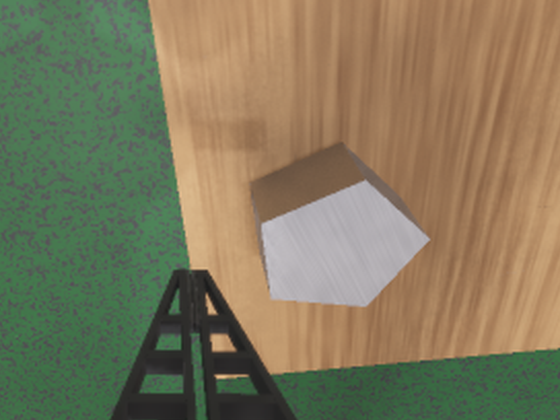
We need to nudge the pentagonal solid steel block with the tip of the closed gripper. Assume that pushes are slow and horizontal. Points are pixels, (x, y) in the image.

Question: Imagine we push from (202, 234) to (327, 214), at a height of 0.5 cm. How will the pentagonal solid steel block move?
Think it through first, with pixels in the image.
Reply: In the image, it goes mostly right.
The center of mass is at (327, 229). Projected to the push's height, it's at (321, 216).
The push's line passes through the center of mass.
Pushing right, through the center of mass, slides it with almost no turn.
Answer: It slides along with almost no turn.
